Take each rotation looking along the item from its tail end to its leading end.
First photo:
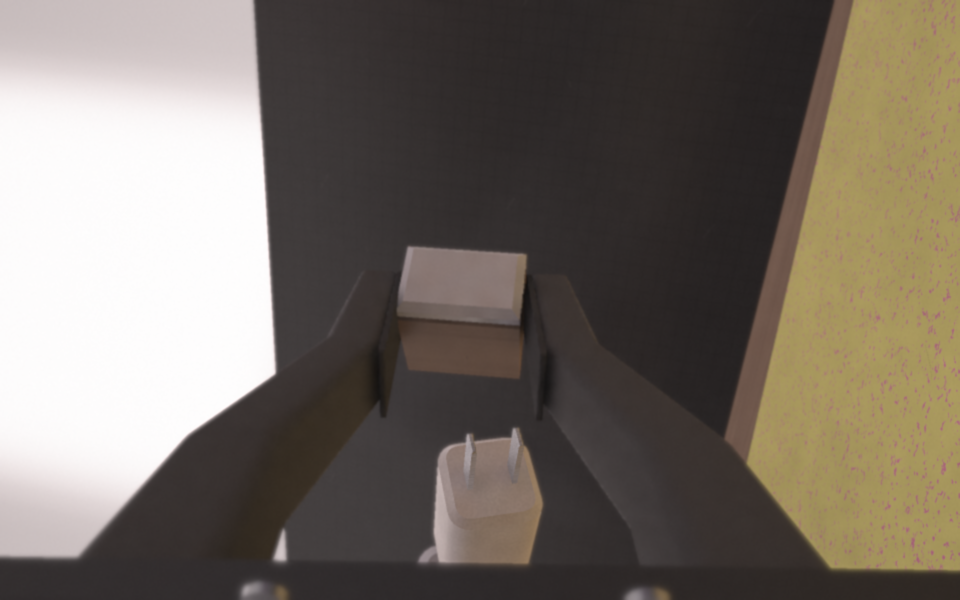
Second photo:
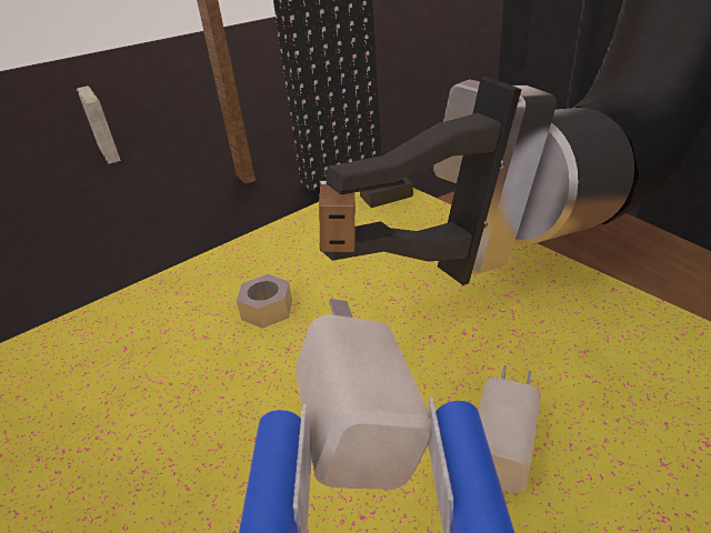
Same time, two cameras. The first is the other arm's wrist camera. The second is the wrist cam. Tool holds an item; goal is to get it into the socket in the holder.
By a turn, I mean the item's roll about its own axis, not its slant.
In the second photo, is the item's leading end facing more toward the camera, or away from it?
away
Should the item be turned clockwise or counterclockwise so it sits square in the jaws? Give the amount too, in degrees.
counterclockwise, 21°
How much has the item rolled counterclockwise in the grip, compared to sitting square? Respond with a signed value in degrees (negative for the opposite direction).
-21
